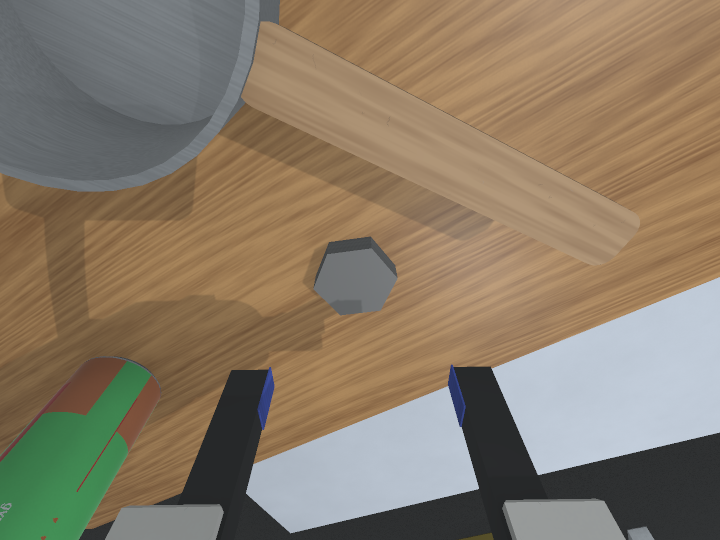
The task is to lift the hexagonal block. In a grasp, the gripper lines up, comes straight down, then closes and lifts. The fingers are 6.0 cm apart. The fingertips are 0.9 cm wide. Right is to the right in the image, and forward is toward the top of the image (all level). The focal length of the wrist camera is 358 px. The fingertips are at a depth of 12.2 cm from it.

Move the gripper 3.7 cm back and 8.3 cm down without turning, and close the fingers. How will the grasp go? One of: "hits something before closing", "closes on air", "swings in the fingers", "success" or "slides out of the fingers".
closes on air

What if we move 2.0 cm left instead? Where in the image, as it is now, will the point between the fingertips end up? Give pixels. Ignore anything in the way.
(301, 376)

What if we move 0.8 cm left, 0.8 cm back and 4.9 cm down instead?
(342, 308)
